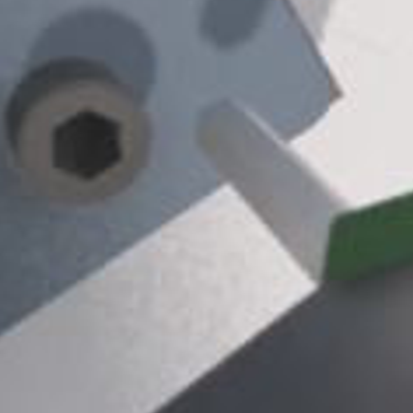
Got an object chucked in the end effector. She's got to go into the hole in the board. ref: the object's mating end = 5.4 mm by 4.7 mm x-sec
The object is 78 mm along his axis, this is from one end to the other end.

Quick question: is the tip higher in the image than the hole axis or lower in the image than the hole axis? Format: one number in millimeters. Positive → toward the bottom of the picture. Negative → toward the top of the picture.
-0.9

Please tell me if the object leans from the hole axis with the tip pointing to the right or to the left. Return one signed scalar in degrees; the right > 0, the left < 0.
0

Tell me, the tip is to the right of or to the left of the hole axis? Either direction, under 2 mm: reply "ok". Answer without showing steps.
Right

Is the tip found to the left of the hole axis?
No

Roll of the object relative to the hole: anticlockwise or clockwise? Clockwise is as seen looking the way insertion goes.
Clockwise

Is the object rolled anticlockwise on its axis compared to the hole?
No
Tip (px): (223, 126)
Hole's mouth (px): (87, 145)
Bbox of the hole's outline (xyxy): [51, 109, 121, 180]
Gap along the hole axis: 2.6 mm
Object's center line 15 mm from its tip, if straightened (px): (279, 186)
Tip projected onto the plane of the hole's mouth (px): (215, 117)
